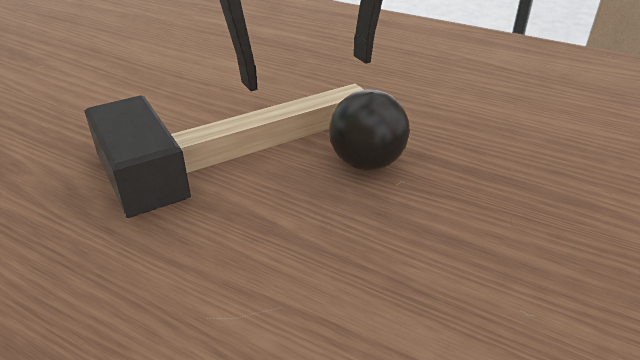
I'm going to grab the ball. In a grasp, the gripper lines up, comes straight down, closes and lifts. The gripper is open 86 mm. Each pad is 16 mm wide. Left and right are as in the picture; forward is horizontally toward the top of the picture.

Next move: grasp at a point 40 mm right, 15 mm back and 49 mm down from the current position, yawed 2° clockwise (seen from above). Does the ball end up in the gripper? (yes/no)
yes
